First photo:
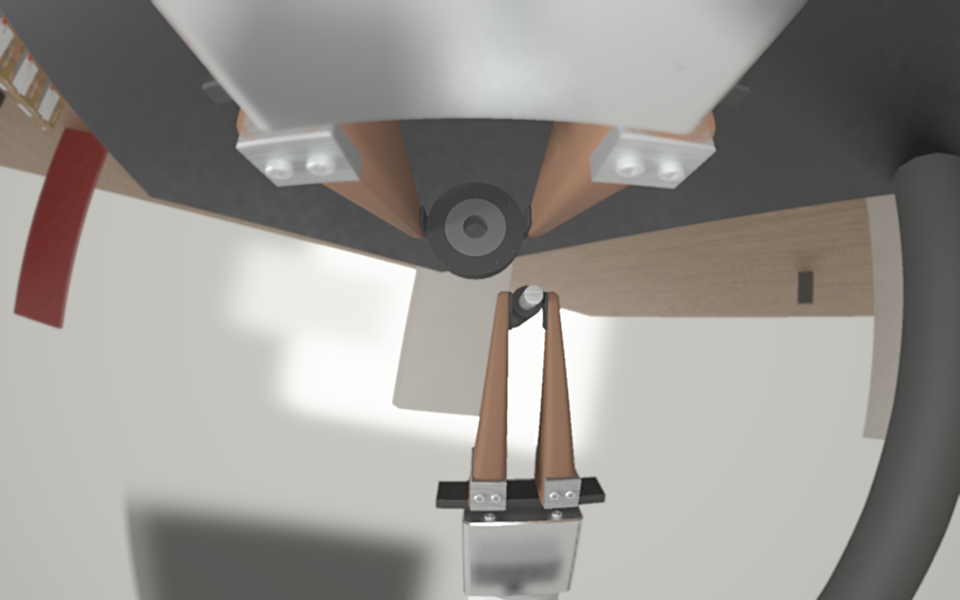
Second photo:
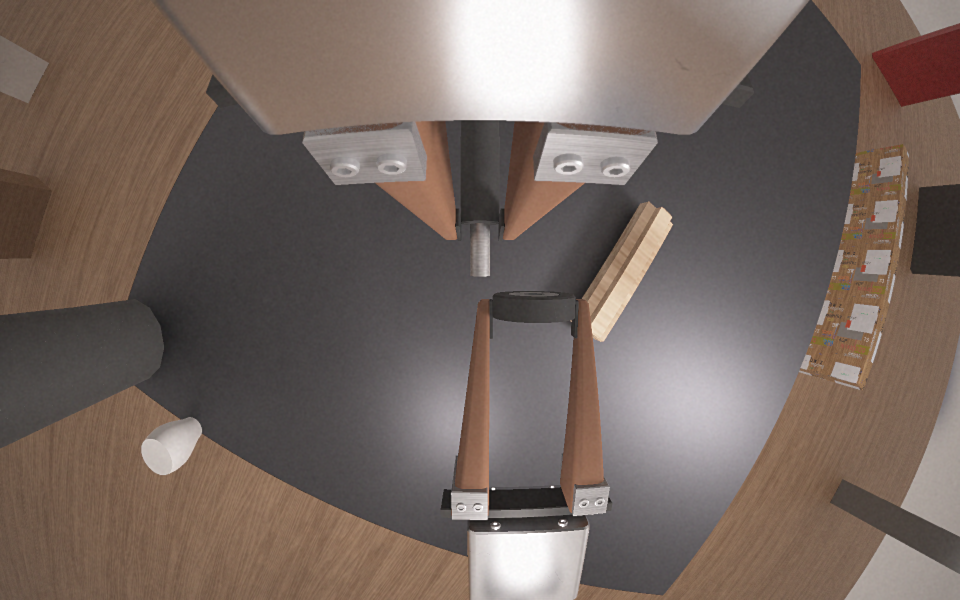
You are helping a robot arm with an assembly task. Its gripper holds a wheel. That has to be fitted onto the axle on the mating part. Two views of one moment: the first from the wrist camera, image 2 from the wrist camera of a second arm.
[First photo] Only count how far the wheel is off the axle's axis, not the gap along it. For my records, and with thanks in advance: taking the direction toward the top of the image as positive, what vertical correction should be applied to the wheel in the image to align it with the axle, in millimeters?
-23 mm
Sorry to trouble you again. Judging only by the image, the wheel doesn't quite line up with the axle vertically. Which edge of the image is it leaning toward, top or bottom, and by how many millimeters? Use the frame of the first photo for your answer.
Top, 23 mm
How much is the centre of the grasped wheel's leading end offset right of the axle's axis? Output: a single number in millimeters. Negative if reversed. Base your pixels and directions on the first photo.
-25
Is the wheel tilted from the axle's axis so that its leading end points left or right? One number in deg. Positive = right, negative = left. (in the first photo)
0
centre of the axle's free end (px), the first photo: (533, 294)
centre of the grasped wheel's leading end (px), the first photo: (475, 234)
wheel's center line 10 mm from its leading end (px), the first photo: (475, 227)
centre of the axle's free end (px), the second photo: (480, 275)
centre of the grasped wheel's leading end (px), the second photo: (534, 294)
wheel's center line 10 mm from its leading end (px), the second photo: (533, 315)
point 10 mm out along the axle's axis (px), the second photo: (480, 301)
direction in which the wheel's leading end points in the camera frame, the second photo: [0.00, -0.99, -0.10]
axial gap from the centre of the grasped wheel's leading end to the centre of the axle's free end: 9 mm
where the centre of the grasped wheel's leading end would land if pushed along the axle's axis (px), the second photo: (534, 274)
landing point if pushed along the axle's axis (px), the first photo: (475, 241)
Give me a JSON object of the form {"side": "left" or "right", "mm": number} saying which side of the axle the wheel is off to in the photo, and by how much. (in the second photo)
{"side": "right", "mm": 23}
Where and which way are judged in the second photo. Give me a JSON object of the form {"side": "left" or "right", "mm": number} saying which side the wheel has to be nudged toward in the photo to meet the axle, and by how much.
{"side": "left", "mm": 23}
